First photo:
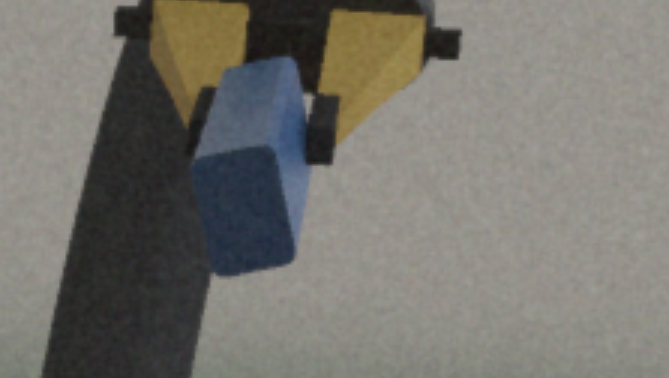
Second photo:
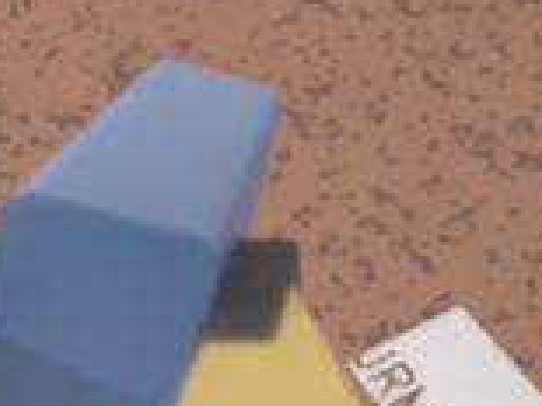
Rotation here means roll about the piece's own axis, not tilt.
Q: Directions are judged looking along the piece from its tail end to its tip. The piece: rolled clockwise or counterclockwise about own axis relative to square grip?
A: Clockwise
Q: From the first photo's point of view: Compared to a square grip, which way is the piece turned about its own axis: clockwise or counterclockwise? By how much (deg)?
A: Counterclockwise, 16°
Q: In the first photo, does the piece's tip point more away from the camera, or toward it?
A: Toward
